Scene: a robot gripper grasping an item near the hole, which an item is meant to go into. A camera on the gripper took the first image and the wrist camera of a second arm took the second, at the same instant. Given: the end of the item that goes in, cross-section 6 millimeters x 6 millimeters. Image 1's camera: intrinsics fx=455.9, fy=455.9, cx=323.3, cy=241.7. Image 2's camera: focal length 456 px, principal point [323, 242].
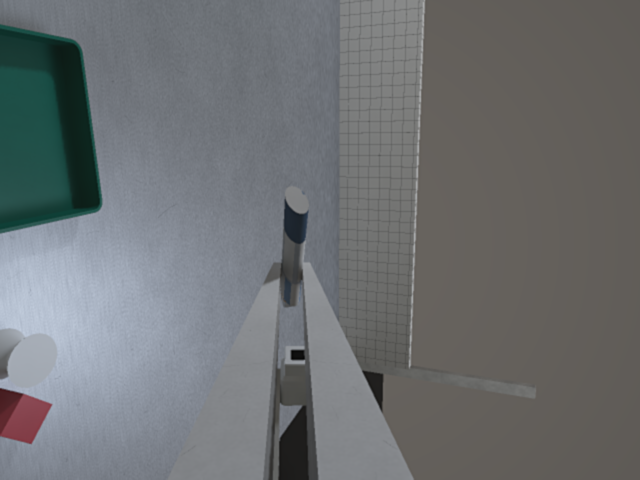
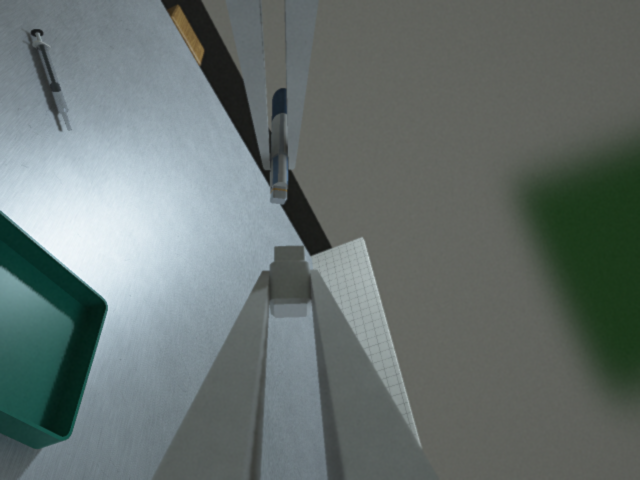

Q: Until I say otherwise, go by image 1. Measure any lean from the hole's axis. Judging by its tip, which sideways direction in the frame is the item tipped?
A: Left

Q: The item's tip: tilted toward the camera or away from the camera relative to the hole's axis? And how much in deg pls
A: 14 deg away

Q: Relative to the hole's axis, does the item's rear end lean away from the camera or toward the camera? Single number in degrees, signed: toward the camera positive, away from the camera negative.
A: 14

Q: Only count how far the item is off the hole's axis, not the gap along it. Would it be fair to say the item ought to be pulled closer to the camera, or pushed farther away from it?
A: pulled

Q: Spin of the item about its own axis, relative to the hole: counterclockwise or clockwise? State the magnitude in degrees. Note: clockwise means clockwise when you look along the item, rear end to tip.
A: 15 deg counterclockwise

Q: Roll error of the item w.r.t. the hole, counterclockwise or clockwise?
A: counterclockwise

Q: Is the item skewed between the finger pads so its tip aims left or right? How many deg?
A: 3 deg left

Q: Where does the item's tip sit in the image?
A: [289, 301]

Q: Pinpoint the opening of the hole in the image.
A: [298, 354]

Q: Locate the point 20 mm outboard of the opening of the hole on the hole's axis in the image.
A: [299, 317]

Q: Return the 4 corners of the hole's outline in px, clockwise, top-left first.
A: [290, 349], [305, 349], [306, 360], [290, 360]

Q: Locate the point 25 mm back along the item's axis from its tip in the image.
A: [292, 256]

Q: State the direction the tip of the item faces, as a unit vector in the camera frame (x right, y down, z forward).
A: [-0.10, 0.73, 0.68]

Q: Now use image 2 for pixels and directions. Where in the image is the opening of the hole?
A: [289, 253]

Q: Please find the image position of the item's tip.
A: [278, 201]

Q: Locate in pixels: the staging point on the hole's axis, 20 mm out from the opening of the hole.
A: [288, 211]

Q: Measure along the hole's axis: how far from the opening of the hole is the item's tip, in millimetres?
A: 26.5 mm

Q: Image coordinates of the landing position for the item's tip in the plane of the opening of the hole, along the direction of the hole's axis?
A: [278, 255]

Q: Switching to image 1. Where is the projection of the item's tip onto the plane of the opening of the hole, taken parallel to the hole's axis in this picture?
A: [288, 351]
